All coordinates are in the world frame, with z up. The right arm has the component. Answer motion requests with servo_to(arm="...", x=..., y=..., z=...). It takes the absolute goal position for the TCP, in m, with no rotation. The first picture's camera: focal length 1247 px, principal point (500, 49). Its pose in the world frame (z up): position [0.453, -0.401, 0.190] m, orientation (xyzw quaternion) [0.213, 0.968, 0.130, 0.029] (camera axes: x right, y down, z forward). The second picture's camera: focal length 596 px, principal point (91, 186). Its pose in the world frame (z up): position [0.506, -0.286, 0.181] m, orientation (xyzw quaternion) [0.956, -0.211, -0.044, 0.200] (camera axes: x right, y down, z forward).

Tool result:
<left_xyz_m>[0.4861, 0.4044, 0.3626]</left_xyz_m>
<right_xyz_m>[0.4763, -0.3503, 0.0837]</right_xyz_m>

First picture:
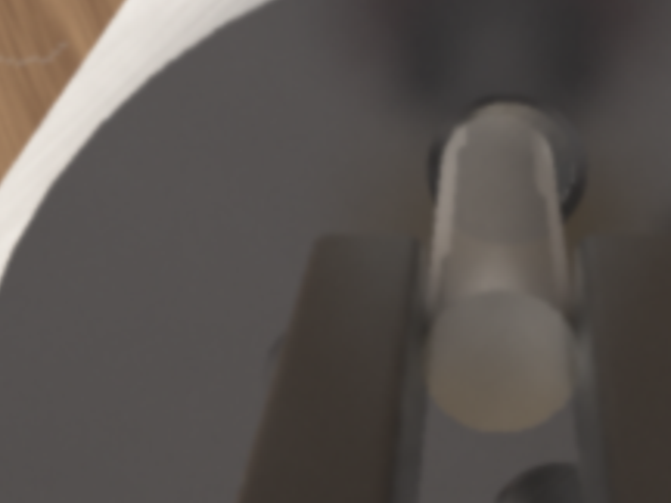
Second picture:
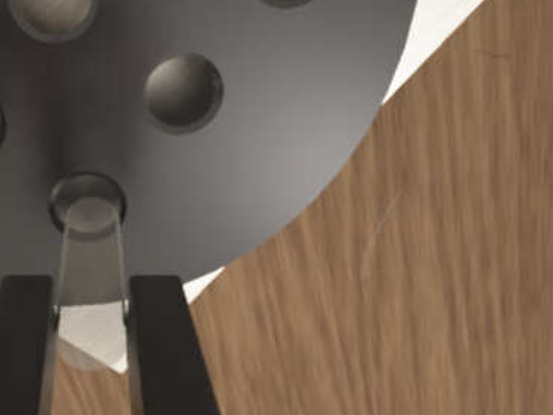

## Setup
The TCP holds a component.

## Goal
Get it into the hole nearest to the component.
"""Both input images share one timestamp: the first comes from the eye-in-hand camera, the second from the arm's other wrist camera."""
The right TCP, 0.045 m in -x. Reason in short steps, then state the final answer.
Now at [0.4763, -0.3503, 0.0837]
Move by [-0.0450, 0.0000, 0.0000]
x: 0.4763 - 0.0450 = 0.4313
y: -0.3503 + 0.0000 = -0.3503
z: 0.0837 + 0.0000 = 0.0837
=> servo_to(arm="right", x=0.4313, y=-0.3503, z=0.0837)
